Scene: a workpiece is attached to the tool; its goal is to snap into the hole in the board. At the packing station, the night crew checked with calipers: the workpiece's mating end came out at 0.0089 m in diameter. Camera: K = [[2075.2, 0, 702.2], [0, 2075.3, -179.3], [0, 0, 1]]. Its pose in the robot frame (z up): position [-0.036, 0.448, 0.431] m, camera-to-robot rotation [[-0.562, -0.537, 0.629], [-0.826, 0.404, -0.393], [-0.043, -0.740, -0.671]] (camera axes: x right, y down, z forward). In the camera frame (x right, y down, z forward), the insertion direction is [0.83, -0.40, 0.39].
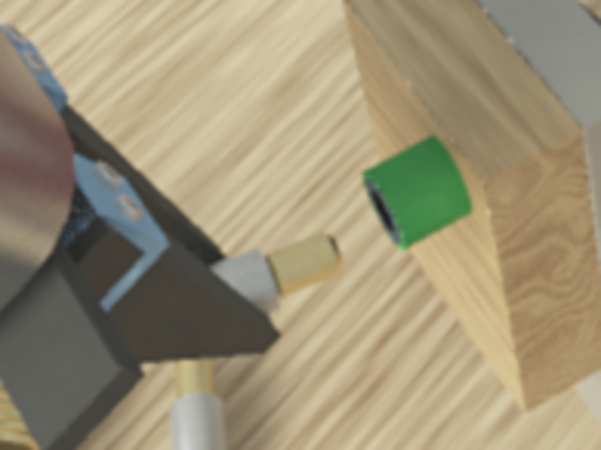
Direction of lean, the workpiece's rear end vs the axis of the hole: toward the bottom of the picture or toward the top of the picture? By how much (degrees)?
Up, 6°

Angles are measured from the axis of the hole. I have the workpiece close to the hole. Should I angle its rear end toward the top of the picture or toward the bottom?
Bottom

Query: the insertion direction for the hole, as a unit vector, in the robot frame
[0.00, -1.00, 0.00]

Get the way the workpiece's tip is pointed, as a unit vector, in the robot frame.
[-0.08, -0.99, -0.08]

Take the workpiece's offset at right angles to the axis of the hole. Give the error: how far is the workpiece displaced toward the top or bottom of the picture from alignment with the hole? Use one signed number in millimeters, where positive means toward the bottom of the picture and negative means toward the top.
+2.4 mm

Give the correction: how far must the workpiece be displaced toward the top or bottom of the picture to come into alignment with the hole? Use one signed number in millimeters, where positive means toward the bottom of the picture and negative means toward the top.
-2.4 mm

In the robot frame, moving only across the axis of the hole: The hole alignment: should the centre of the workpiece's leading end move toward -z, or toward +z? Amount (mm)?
+z, 1.4 mm

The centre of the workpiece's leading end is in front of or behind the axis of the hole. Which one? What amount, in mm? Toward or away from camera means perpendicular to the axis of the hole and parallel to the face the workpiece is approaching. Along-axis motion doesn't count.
Unclear from this view: somewhere between 3.0 mm in front and 10.0 mm behind. A closer look or another angle would help.

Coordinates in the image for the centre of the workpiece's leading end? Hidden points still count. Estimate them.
(336, 250)

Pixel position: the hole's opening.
(383, 211)

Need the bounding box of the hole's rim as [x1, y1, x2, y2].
[371, 189, 394, 232]

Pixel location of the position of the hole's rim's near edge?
(387, 208)

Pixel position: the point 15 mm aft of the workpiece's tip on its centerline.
(262, 280)

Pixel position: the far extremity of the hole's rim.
(379, 213)

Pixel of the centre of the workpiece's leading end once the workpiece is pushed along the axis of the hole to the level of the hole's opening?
(388, 222)
